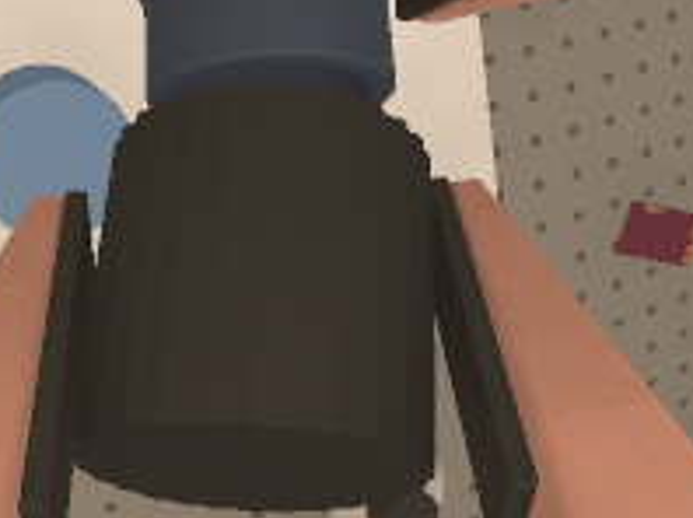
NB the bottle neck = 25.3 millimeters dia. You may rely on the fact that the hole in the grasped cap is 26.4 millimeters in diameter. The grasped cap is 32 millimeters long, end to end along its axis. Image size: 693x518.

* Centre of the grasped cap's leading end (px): (271, 169)
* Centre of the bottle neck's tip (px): (271, 100)
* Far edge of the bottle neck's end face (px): (272, 136)
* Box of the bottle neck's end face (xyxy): [150, 56, 390, 137]
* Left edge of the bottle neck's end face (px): (151, 106)
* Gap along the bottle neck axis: 6 mm
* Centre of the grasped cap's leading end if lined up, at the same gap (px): (274, 161)
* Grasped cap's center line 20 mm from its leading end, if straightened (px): (280, 364)
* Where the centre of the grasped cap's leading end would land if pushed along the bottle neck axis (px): (268, 110)
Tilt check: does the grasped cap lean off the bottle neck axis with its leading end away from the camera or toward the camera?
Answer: Away
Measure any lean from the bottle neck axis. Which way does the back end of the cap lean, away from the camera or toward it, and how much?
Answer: Toward the camera, 13.9 degrees.
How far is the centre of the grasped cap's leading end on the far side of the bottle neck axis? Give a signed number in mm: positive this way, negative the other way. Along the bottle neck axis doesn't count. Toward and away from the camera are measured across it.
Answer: 3
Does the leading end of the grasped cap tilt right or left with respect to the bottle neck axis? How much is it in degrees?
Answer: 5.3 degrees right
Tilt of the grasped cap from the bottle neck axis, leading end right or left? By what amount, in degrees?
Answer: 5.3 degrees right
